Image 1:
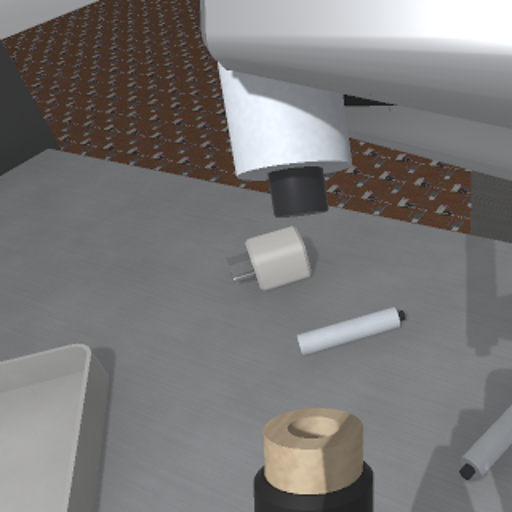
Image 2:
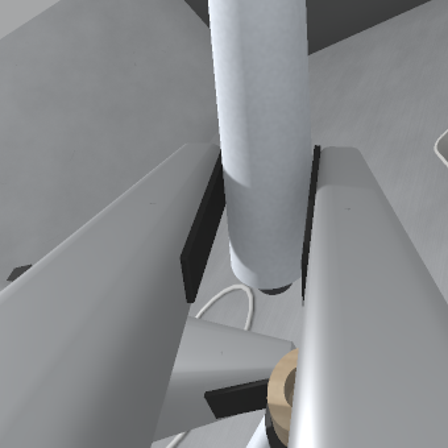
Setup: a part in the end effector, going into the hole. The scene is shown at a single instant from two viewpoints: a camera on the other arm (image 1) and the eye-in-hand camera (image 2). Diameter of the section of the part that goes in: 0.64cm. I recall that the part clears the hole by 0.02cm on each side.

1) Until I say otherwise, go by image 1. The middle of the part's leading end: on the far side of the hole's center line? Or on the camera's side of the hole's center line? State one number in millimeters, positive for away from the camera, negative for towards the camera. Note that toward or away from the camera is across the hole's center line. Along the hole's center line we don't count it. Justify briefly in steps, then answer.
Image 1: leading end at [301, 214], hole at [313, 427]
Image 2: leading end at [275, 278], hole at [302, 386]
Let g be the gap along the axis, d the offset away from image 1's camera, and s the offset to the right in image 1
s ≈ -1.1 mm
In image 1 it looks 24.5 mm out along the axis: 0.91 g + 0.41 d = 24.5
In image 2 it looks -0.7 mm across the axis (right is positive): 0.99 d - 0.1 s = -0.7
Solving: g = 27.3 mm, d = -0.8 mm
Final answer: -0.8
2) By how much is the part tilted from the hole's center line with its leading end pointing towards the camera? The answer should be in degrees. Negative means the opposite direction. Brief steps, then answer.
Leading end at [301, 214]
10 mm back along its center line: [288, 126]
If it were straight, that would be at [300, 124]
The difference has a component of 0.9 px away from the camera
At about 0.93 px/mm, that's 0.9 / 0.93 = 1.0 mm
Its tail end leans asin(1.0 / 10) = 6° that way, so its leading end points towards the camera
Final answer: 6
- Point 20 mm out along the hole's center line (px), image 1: [311, 274]
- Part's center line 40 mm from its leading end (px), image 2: [260, 44]
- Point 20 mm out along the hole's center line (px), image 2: [287, 313]
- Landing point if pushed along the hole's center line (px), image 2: [297, 380]
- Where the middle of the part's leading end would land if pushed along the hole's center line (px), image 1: [305, 430]
